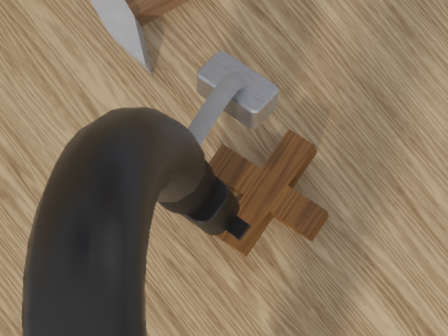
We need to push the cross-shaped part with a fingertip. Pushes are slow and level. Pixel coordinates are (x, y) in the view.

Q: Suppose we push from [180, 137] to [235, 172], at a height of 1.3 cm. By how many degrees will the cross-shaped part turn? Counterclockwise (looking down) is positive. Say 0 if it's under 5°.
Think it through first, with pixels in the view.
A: In the view, it goes mostly right.
The center of mass is at [267, 193].
The push's line passes through the center of mass.
Pushing right, through the center of mass, slides it with almost no turn.
Answer: 0
